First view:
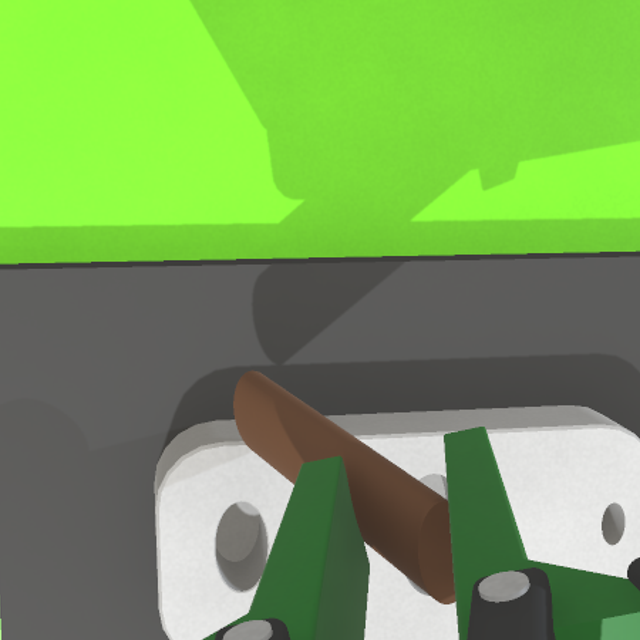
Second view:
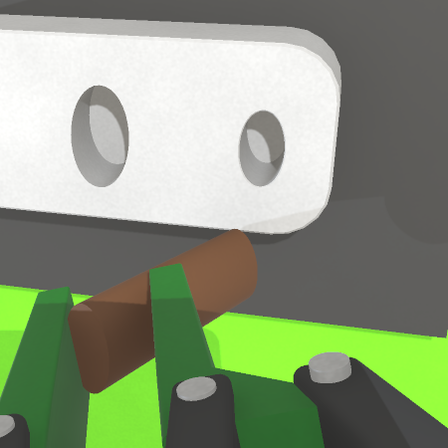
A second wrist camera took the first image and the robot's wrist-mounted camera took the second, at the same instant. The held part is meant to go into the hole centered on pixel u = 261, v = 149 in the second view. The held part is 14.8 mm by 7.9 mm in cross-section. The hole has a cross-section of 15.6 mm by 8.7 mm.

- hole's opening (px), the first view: (241, 547)
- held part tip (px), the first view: (257, 412)
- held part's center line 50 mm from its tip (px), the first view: (428, 540)
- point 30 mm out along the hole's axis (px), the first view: (259, 618)
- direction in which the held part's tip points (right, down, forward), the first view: [-0.50, -0.28, 0.82]
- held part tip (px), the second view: (239, 264)
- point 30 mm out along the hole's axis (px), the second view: (244, 206)
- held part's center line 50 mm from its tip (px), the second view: (101, 341)
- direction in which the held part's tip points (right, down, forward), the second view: [0.57, -0.20, 0.79]
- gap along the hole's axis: 3.3 mm
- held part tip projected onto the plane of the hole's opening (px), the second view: (241, 257)
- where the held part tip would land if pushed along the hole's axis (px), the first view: (255, 408)
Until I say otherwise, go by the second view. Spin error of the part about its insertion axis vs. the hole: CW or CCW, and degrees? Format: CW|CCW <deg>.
CCW 14
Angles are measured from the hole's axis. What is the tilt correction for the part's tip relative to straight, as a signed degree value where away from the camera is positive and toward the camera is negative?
-4°
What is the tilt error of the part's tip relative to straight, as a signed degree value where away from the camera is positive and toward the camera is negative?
+4°
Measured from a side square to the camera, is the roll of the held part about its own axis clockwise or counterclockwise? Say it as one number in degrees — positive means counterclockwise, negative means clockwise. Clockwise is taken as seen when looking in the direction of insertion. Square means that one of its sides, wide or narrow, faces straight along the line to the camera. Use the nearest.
-26
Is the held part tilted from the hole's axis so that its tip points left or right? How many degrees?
right, 21°
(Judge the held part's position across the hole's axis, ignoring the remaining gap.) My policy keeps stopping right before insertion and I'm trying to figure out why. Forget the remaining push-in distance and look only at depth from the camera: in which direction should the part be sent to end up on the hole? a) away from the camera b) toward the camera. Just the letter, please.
b
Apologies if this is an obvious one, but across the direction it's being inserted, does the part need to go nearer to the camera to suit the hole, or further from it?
nearer
